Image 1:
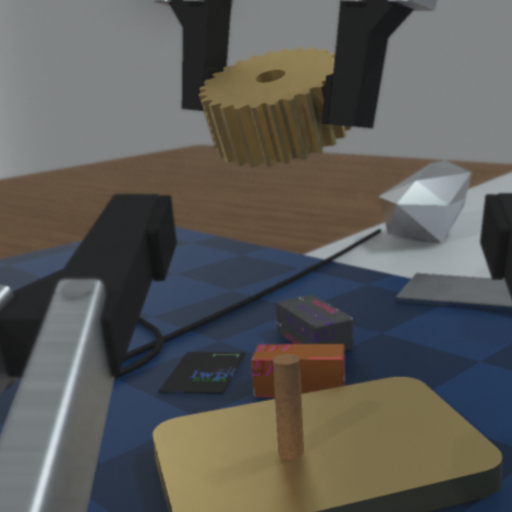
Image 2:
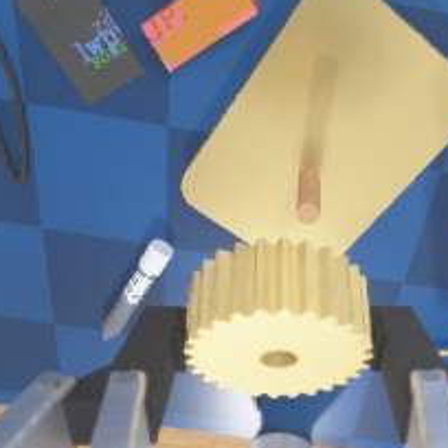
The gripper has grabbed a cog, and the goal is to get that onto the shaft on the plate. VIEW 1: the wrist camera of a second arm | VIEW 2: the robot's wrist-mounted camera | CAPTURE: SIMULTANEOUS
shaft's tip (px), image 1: (286, 359)
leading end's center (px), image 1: (284, 132)
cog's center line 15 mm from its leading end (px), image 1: (273, 88)
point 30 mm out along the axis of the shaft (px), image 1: (281, 269)
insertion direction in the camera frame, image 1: [0.03, 0.97, 0.25]
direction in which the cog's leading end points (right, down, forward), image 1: [0.19, 0.82, 0.55]
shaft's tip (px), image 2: (308, 213)
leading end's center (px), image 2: (278, 293)
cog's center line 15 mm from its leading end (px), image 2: (278, 344)
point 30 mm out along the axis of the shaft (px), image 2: (306, 257)
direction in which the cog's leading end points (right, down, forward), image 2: [-0.01, -0.87, 0.49]
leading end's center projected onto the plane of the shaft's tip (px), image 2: (289, 177)
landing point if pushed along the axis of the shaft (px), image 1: (294, 340)
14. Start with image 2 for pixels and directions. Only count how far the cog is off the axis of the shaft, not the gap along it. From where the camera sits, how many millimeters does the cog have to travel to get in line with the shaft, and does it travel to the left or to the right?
7.5 mm, to the right
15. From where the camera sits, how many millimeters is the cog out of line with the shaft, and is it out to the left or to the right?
7.5 mm, to the left
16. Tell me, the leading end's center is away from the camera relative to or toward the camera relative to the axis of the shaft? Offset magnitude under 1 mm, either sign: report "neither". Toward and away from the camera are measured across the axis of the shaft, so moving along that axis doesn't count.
toward
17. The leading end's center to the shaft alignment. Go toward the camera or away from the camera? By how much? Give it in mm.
away, 13.6 mm
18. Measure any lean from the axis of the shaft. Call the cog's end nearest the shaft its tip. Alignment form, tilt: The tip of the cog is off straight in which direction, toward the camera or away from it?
The tip is off straight by 21° toward the camera.
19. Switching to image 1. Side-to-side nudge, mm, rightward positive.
-3.1 mm
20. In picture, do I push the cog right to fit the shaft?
No
